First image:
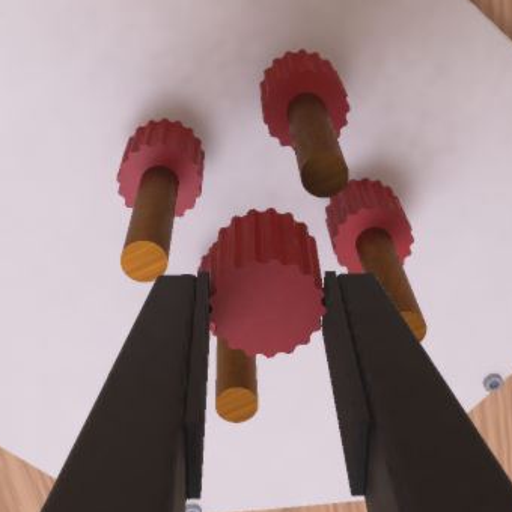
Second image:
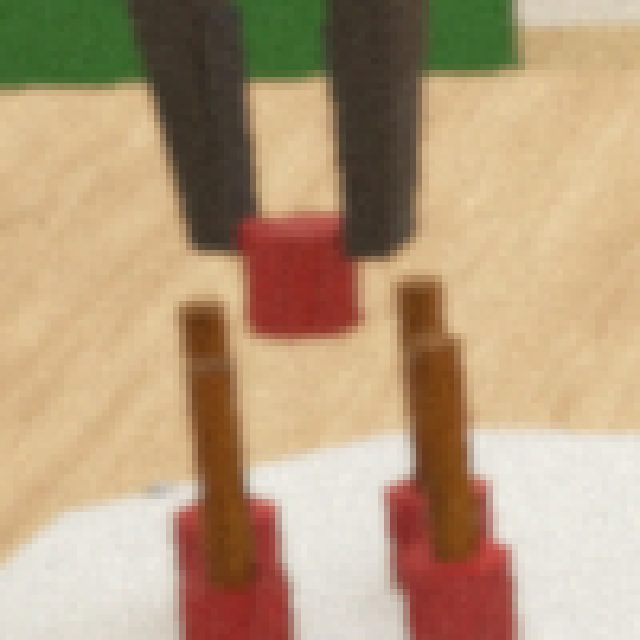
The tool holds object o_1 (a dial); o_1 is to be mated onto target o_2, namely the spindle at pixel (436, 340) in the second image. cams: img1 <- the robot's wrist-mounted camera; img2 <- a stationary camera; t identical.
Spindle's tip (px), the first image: (144, 262)
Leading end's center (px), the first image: (264, 254)
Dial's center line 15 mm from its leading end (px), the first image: (266, 306)
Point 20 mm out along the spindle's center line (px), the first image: (131, 327)
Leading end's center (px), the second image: (304, 327)
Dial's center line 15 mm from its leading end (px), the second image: (298, 229)
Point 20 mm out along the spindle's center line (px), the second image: (423, 210)
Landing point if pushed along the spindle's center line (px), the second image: (306, 340)
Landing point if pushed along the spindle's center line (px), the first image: (264, 249)
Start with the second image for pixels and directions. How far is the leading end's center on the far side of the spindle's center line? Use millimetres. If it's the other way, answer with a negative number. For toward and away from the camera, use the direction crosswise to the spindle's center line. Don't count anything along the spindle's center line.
6
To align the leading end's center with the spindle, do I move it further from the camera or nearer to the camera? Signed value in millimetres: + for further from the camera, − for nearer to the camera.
-6
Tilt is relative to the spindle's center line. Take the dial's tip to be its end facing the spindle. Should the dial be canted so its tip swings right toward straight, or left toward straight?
Right
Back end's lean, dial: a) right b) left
a
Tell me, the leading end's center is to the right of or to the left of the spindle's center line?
Left
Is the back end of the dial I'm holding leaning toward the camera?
No.
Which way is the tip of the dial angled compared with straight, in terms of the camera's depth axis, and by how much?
Toward the camera, 2°
